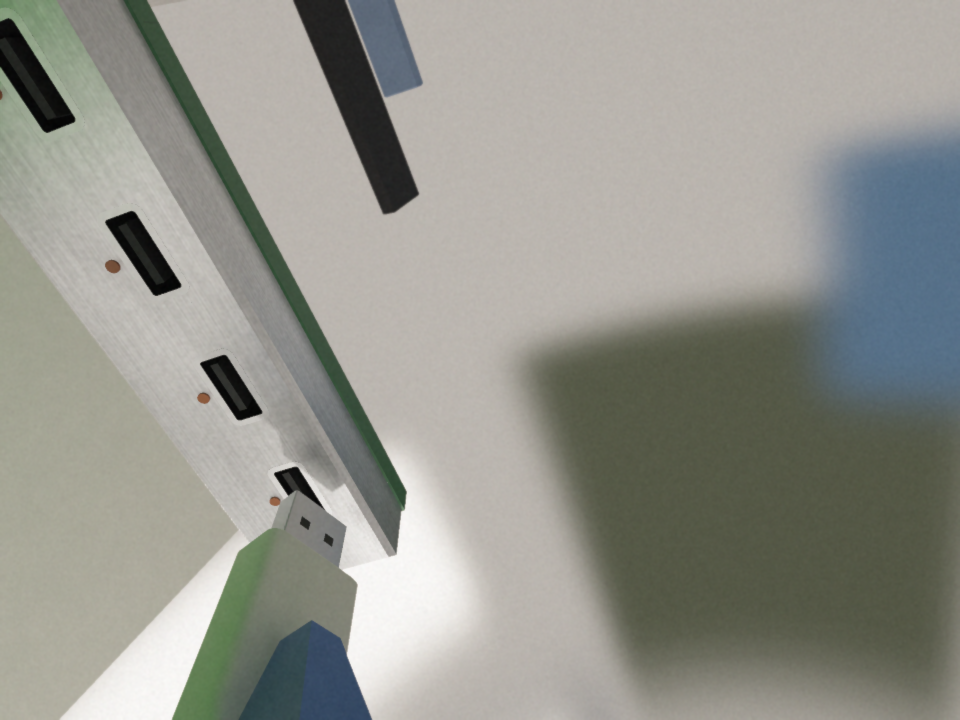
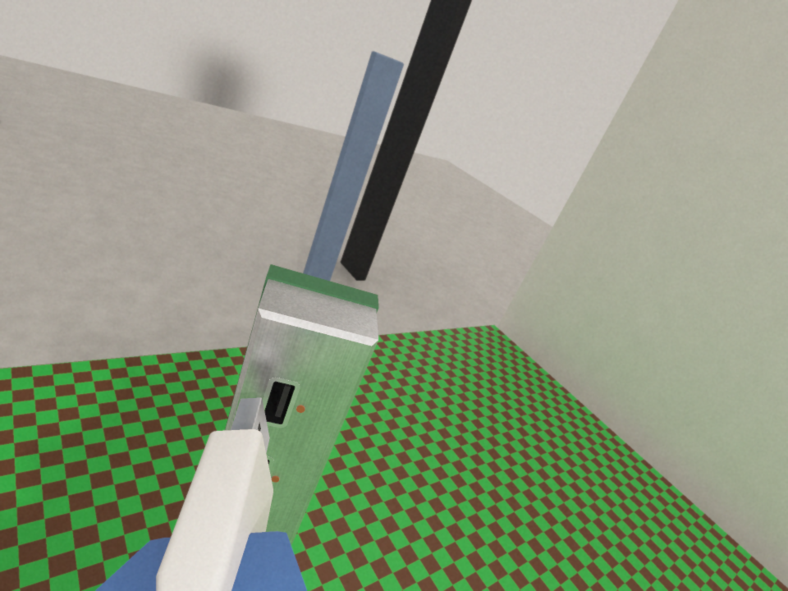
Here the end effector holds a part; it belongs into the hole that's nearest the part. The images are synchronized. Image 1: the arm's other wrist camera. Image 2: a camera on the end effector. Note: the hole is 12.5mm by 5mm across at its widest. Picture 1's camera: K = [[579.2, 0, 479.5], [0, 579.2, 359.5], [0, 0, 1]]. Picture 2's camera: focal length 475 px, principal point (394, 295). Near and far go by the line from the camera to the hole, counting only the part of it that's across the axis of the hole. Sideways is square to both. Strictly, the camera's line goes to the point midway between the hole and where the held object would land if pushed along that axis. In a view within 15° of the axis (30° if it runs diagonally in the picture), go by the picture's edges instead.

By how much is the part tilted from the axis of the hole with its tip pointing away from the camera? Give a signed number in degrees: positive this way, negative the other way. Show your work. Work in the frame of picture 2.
If it were straight, the part would be seen about 45° from end-on
It's seen about 45° from end-on
Its tail end leans 45 - 45 = 0°
Answer: 0
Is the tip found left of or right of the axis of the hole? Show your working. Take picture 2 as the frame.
Tip at (255, 418), hole at (278, 403)
Gap along the axis ≈ 6.5 mm
Pushed straight in, it lands at (260, 398)
Its miss has a component of 18.2 px left
Scale that way ≈ 4.46 px/mm
Offset = 18.2 / 4.46 = 4.1 mm
Answer: Left
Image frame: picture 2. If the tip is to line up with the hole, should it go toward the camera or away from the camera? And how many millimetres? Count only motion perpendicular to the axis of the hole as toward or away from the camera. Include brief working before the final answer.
Picture 2: tip at (255, 418), hole at (278, 403)
Picture 1: tip at (314, 514), hole at (300, 493)
Let g be the gap along the axis, d the offset away from picture 2's camera, and s the offset to the right in picture 2
s ≈ -4.1 mm
In picture 2 it looks 3.8 mm out along the axis: 0.68 g + 0.73 d + 0.02 s = 3.8
In picture 1 it looks 2.8 mm out along the axis: 0.7 g - 0.51 d + 0.5 s = 2.8
Solving: g = 6.4 mm, d = -0.7 mm
Answer: 0.7 mm away
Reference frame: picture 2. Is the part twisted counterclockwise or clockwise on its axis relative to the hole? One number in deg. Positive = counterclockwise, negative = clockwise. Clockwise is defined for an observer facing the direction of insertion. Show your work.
Across its tip, its midline runs from (245, 419) to (266, 418)
Matched to the hole, that would run from (245, 416) to (266, 420)
So it's rolled about 21° counterclockwise
Answer: 21
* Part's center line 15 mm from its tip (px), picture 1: (295, 583)
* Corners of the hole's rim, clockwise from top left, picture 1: (272, 472), (297, 465), (327, 512), (303, 519)
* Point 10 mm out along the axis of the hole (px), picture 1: (287, 533)
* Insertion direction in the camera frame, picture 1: [-0.04, -0.49, 0.87]
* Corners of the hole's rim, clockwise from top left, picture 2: (273, 380), (295, 385), (282, 424), (261, 420)
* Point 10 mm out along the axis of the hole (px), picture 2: (271, 435)
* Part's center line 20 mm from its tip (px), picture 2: (233, 498)
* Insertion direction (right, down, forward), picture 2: [-0.07, -0.49, 0.87]
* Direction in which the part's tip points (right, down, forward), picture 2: [-0.06, -0.49, 0.87]
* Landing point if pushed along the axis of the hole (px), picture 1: (321, 489)
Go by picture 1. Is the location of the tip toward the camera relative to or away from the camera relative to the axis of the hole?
Toward
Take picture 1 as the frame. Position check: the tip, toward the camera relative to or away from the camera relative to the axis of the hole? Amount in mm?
2.3 mm toward
